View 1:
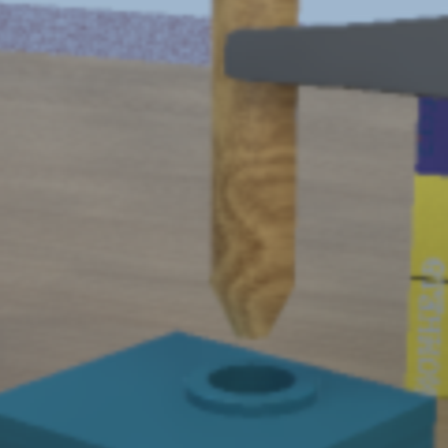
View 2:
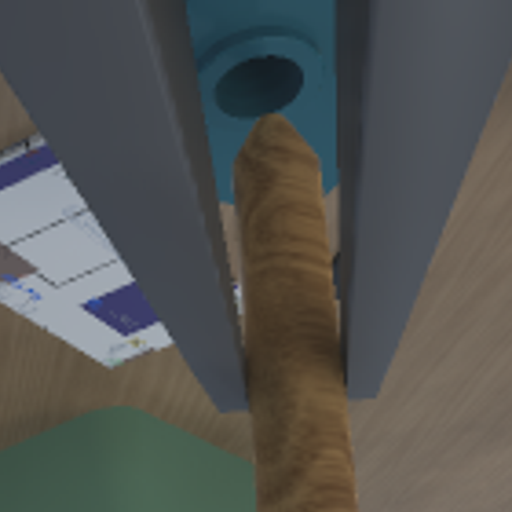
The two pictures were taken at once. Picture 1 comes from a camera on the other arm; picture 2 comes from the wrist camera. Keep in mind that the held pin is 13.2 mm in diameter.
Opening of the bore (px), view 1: [251, 379]
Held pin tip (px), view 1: [251, 336]
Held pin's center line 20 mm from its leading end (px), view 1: [253, 206]
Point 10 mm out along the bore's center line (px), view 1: [251, 318]
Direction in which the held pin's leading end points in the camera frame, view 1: [-0.01, 0.96, 0.28]
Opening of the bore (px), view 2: [259, 88]
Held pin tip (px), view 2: [271, 123]
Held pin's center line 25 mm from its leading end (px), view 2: [285, 267]
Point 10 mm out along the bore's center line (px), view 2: [275, 139]
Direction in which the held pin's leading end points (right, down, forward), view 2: [-0.10, -0.91, 0.40]
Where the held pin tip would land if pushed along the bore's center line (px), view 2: [260, 87]
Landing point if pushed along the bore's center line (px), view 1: [251, 379]

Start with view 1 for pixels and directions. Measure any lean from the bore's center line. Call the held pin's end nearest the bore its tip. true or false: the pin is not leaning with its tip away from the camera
true

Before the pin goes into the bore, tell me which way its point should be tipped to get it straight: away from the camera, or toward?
Away

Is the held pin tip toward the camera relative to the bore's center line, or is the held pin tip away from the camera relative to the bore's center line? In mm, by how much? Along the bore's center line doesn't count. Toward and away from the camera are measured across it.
0.2 mm toward
